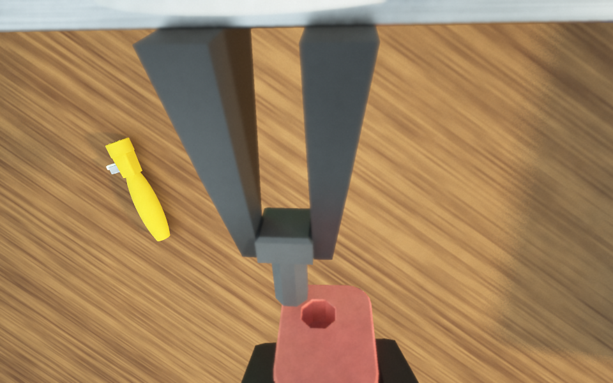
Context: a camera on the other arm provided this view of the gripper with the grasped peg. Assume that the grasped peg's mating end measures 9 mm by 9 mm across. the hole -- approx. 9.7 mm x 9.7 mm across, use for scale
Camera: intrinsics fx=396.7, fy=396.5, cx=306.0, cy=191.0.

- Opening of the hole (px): [318, 313]
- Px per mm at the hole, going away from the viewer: 2.8
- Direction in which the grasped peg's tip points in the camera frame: [0.03, 0.82, 0.57]
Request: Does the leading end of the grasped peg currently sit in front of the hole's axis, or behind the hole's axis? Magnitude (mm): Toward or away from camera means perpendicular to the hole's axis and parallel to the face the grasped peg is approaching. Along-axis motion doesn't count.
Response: Behind, 2.7 mm
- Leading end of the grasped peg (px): [292, 293]
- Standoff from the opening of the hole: 6.0 mm
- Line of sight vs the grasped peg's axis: 41.1°
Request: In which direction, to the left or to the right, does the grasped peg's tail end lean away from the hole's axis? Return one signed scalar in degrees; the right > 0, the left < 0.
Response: 0.0
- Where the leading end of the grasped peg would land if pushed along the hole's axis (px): [293, 307]
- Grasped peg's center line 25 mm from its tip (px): [286, 226]
